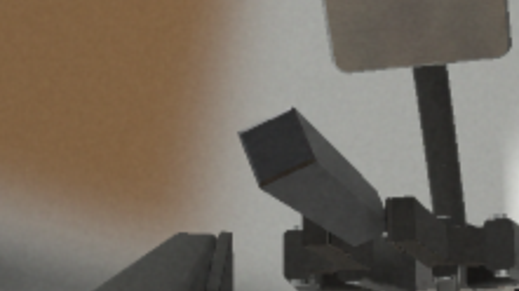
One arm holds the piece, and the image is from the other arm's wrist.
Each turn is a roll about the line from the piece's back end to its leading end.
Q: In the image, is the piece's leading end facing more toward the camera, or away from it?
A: toward
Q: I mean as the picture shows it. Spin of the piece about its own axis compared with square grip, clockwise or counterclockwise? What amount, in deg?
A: counterclockwise, 22°
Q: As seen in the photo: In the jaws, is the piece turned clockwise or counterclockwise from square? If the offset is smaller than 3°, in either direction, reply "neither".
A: counterclockwise
